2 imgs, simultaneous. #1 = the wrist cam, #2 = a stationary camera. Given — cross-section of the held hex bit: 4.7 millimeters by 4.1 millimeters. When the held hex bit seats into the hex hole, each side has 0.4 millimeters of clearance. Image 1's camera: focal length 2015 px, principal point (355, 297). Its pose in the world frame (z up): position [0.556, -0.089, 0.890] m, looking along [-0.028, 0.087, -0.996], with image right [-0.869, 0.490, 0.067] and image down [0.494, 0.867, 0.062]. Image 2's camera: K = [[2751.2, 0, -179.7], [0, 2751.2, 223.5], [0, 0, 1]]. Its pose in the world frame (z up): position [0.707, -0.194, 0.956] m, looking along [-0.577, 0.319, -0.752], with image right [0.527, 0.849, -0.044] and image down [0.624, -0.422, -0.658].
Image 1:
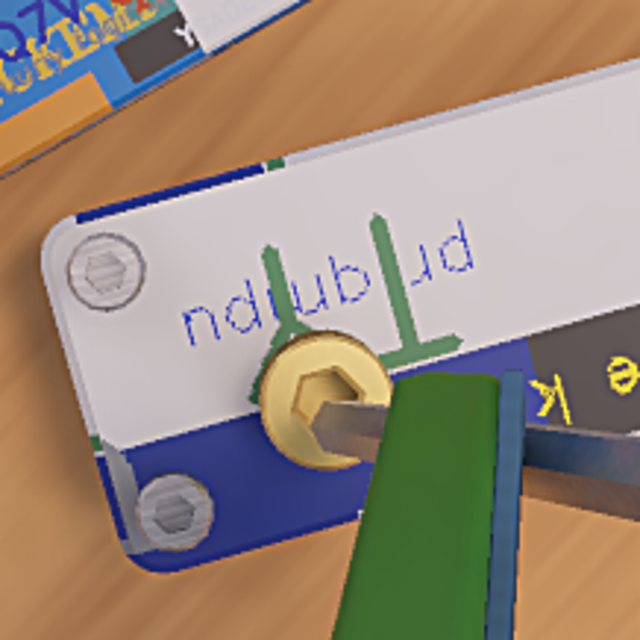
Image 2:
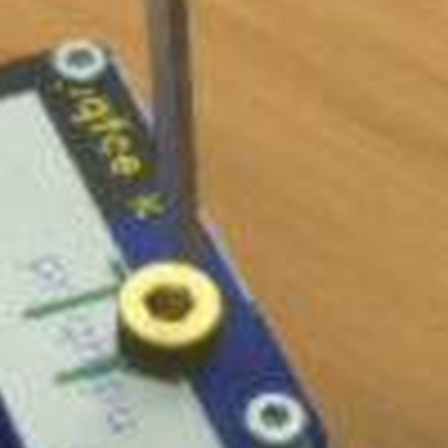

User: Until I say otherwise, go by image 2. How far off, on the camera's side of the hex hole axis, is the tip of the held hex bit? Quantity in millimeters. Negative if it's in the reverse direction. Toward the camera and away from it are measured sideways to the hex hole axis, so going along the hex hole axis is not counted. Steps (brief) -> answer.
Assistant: Tip at (181, 256), hex hole at (169, 301)
Gap along the axis ≈ 7.3 mm
Pushed straight in, it lands at (178, 298)
Its miss has a component of 3.2 px further from the camera
Scale that way ≈ 6.96 px/mm
Offset = 3.2 / 6.96 = 0.5 mm
Answer: -0.5

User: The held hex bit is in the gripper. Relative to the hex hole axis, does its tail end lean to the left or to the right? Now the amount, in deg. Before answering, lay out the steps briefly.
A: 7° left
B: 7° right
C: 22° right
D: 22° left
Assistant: Tip at (181, 256)
30 mm back along its center line: (167, 24)
If it were straight, that would be at (197, 62)
The difference has a component of 33.9 px to the left
At about 9.96 px/mm, that's 33.9 / 9.96 = 3.4 mm
Its tail end leans asin(3.4 / 30) = 7° that way, so its tip points to the right
Answer: A

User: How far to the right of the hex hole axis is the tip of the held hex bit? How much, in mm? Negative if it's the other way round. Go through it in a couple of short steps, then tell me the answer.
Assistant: Tip at (181, 256), hex hole at (169, 301)
Gap along the axis ≈ 7.3 mm
Pushed straight in, it lands at (178, 298)
Its miss has a component of 8.4 px to the right
Scale that way ≈ 9.13 px/mm
Offset = 8.4 / 9.13 = 0.9 mm
Answer: 0.9

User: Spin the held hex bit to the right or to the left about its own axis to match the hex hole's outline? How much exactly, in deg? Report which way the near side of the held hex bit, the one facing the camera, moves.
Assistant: Right, 16°

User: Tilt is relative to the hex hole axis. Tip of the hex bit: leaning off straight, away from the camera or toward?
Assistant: Toward
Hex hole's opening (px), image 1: (328, 403)
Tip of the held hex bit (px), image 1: (336, 425)
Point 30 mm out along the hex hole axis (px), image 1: (350, 452)
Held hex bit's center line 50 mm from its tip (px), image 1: (567, 465)
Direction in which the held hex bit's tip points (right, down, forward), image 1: [-0.27, 0.02, 0.96]
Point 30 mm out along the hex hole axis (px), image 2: (184, 114)
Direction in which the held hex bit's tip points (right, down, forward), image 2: [0.13, 0.79, 0.59]
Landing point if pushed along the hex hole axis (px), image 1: (331, 415)
